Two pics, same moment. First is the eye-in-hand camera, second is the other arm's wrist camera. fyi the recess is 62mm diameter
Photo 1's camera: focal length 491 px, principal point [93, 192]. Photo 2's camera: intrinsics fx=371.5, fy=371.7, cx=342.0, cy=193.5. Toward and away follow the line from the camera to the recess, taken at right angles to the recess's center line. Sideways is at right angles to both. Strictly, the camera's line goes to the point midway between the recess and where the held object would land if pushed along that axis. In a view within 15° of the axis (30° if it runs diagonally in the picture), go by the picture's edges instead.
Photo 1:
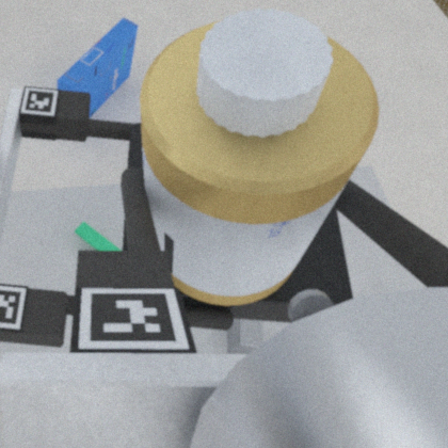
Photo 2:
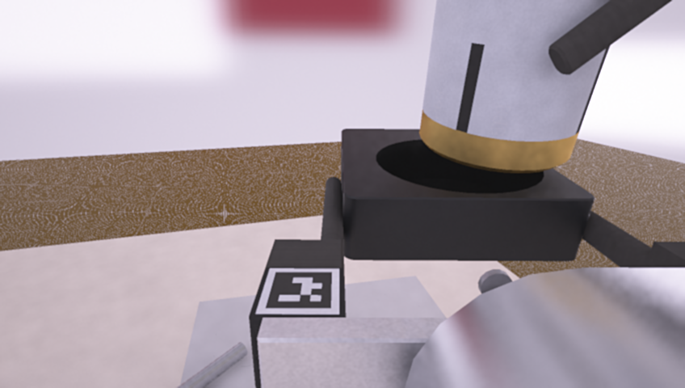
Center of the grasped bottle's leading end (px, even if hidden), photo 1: [221, 235]
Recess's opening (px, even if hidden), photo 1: [212, 213]
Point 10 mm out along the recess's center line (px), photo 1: [217, 201]
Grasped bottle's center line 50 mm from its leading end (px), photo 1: [239, 160]
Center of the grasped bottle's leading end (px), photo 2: [490, 143]
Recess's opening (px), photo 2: [455, 161]
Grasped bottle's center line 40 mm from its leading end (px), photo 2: [516, 30]
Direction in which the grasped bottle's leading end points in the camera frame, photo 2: [-0.02, 0.86, 0.50]
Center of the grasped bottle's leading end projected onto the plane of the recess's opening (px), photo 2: [487, 160]
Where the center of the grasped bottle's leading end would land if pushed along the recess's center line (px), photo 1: [217, 243]
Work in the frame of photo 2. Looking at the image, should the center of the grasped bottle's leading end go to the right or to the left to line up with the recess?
Left
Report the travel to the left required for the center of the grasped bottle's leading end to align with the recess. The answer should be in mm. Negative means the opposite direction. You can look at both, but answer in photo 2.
12
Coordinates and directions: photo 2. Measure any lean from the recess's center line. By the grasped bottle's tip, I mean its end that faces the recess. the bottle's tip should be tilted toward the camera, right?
yes
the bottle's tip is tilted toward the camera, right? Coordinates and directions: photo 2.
no
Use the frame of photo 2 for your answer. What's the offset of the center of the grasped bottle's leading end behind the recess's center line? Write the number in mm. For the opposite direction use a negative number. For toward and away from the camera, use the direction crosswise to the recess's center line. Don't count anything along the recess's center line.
6
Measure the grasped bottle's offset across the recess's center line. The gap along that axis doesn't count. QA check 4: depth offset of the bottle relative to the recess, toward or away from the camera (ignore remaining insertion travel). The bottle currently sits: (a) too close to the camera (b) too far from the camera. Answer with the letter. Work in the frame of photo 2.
b
